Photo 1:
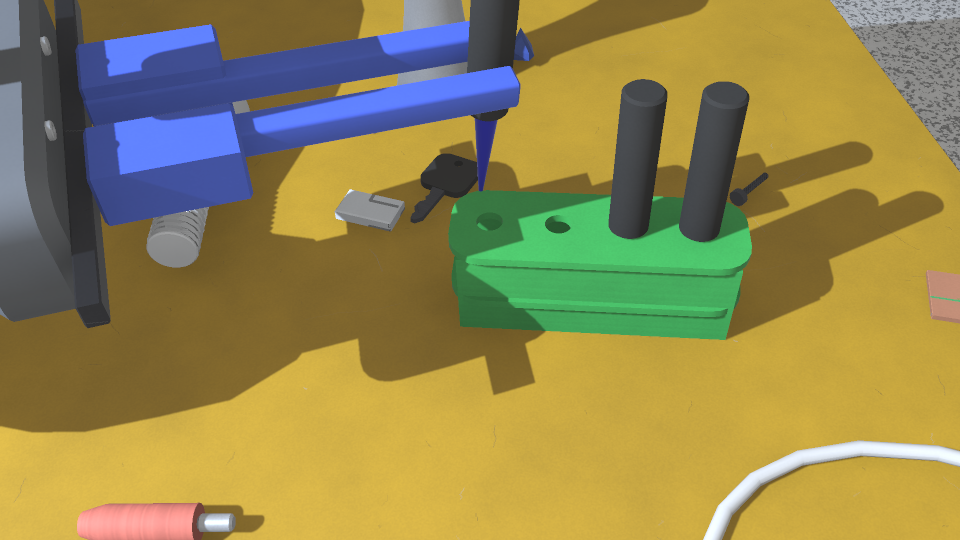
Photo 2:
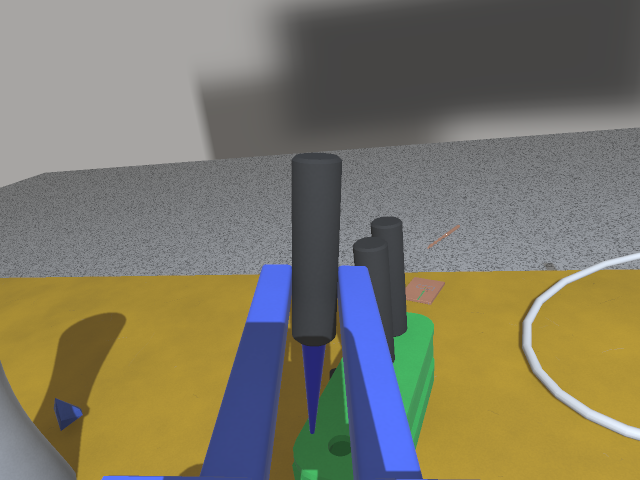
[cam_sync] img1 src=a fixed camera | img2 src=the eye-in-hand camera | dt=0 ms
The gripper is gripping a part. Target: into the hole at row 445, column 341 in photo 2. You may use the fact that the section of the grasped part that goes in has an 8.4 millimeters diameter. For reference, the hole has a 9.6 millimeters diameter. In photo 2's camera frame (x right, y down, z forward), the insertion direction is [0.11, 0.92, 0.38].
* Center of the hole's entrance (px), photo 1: [489, 221]
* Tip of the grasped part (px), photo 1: [480, 189]
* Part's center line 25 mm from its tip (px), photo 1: [484, 139]
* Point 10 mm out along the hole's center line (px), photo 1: [488, 200]
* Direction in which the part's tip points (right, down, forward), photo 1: [-0.05, 0.61, 0.79]
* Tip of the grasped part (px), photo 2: [312, 432]
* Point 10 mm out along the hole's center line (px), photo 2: [338, 423]
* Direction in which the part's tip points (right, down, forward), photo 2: [-0.02, 0.94, 0.34]
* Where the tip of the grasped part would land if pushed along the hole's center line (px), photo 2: [314, 447]
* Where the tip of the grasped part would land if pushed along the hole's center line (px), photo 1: [481, 204]
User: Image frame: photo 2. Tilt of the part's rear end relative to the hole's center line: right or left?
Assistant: Right
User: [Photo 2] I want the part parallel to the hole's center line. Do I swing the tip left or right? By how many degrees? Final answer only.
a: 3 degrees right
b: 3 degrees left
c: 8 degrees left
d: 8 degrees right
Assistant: d
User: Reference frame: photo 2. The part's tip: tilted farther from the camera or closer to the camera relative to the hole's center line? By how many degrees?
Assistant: 2 degrees closer
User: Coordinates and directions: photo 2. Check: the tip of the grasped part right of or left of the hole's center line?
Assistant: Left
